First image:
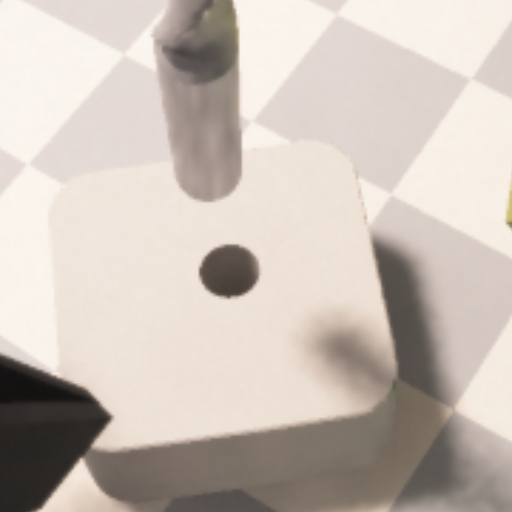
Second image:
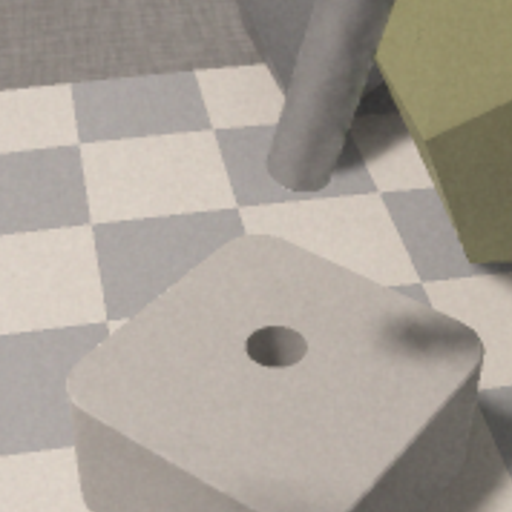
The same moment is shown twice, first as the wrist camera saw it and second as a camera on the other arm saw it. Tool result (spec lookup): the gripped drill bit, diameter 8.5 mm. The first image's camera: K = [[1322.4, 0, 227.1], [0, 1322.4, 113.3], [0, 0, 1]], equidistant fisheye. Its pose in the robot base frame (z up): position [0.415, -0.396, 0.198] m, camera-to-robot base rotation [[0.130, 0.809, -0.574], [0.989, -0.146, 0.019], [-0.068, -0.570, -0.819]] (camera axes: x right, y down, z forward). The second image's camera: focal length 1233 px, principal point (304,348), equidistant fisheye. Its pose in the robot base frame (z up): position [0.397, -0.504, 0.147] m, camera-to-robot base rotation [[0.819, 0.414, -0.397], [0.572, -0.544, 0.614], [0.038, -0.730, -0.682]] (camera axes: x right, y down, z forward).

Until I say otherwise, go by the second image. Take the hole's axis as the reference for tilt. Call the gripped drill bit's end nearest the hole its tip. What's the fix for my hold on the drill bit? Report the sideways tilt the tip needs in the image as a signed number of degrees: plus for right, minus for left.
12°
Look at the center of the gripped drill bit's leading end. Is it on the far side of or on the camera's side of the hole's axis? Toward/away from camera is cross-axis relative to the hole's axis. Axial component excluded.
camera's side
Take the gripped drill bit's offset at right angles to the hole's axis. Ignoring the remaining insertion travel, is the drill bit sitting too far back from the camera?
No.
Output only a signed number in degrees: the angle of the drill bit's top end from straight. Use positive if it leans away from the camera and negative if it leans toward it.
-7
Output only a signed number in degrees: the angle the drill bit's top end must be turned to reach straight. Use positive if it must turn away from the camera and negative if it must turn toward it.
7
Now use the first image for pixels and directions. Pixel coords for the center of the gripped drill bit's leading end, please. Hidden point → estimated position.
(208,171)
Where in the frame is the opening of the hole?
(229,270)
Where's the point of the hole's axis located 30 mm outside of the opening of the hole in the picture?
(214,162)
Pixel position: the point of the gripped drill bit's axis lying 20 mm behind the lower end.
(202,114)
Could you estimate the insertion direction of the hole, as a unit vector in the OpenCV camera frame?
[0.07, 0.57, 0.82]
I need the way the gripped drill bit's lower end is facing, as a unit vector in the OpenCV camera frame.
[0.02, 0.36, 0.93]
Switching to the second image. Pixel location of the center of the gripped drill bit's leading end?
(297,173)
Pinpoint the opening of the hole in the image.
(276,346)
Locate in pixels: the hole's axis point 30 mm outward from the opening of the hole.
(281,179)
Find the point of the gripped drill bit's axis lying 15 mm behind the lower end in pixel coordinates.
(327,84)
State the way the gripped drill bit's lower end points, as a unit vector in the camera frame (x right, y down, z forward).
[-0.24, 0.62, 0.75]
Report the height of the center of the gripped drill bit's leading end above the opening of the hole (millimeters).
33
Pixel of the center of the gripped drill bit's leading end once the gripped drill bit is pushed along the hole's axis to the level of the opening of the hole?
(289,358)
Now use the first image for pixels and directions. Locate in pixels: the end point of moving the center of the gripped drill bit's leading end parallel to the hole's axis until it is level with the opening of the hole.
(226,289)
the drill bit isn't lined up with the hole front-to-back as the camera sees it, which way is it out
forward, toward the camera
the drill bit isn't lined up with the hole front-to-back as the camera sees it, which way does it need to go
back, away from the camera
